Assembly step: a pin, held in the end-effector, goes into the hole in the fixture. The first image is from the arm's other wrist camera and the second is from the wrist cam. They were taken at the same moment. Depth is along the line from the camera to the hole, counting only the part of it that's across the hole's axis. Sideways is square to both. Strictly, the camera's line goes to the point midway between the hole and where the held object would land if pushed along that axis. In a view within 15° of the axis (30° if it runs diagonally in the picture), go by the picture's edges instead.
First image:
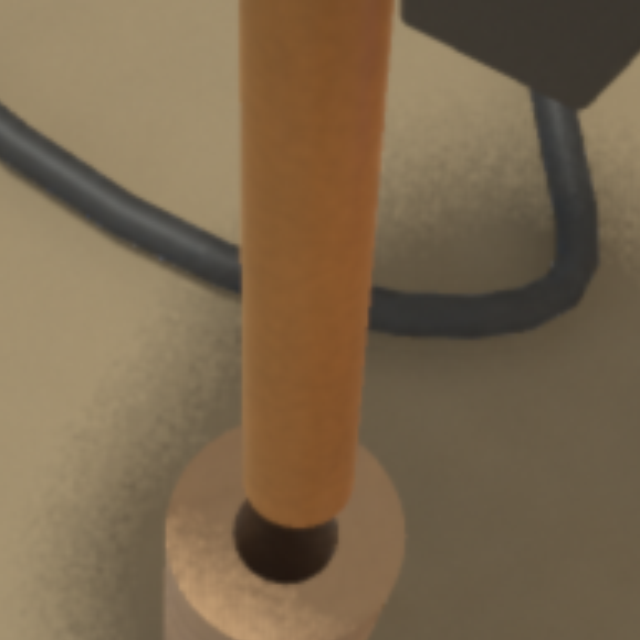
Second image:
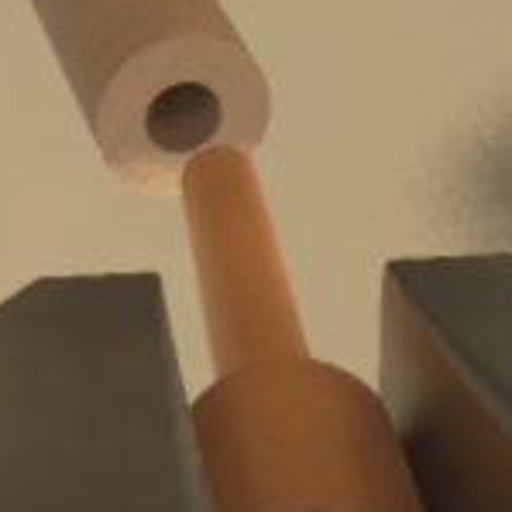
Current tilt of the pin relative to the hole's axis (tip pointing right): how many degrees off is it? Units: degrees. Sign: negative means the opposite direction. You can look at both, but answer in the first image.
+6
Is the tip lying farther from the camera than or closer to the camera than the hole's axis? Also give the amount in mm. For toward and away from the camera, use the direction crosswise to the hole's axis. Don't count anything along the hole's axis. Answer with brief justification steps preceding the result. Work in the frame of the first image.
The first image: tip at (298, 479), hole at (285, 533)
The second image: tip at (219, 182), hole at (183, 118)
Let g be the gap along the axis, d the offset away from the first image's camera, and s the offset to the right in the first image
s ≈ 0.0 mm
In the first image it looks 2.8 mm out along the axis: 0.27 g + 0.96 d = 2.8
In the second image it looks 5.3 mm out along the axis: 0.52 g - 0.86 d + 0.06 s = 5.3
Solving: g = 10.2 mm, d = 0.0 mm
Final answer: 0.0 mm
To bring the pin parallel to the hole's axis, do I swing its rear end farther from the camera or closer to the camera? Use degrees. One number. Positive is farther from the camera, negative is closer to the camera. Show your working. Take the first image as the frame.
If it were straight, the pin would be seen about 17° from end-on
It's seen about 32° from end-on
Its rear end leans 32 - 17 = 15° farther from the camera, so its tip points closer to the camera
Final answer: -15
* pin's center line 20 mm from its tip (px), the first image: (308, 229)
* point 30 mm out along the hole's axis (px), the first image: (329, 345)
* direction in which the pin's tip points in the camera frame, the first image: [0.00, 0.39, 0.92]
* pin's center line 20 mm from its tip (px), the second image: (242, 283)
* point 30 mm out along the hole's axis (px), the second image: (298, 329)
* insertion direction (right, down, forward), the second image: [-0.16, -0.61, 0.78]
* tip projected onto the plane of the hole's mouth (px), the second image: (183, 117)
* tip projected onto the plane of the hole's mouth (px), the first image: (286, 532)
